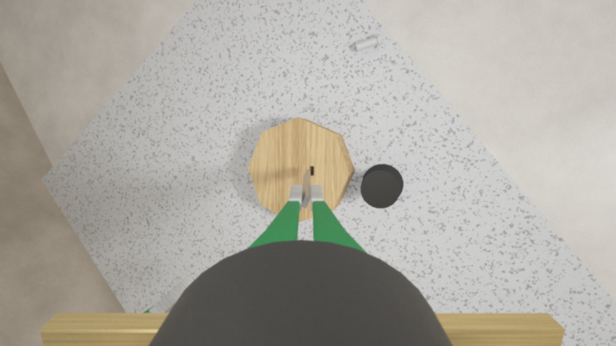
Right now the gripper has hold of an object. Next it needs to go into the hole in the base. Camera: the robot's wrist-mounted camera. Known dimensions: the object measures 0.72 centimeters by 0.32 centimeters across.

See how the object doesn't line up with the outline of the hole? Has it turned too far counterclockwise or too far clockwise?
clockwise
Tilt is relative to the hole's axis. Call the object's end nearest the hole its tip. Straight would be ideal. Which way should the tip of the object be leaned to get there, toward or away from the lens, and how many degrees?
Toward the lens, 13°
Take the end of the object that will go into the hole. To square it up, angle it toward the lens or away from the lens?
Toward the lens
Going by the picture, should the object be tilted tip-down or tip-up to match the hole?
tip-down
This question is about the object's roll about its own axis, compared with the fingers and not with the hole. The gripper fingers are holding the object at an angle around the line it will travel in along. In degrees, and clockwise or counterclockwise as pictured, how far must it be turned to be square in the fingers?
23 degrees, counterclockwise
